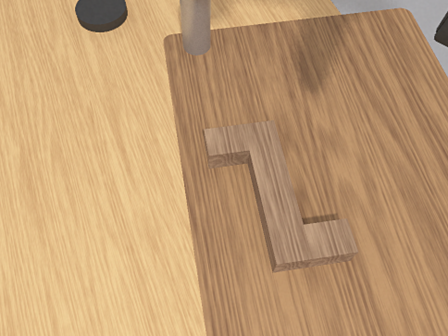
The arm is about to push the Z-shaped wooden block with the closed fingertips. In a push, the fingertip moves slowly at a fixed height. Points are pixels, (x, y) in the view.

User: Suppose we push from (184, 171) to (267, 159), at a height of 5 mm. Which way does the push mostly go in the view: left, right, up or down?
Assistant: right

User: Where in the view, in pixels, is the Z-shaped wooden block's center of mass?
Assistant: (273, 191)

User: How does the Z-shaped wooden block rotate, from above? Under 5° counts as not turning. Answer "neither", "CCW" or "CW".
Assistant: CW
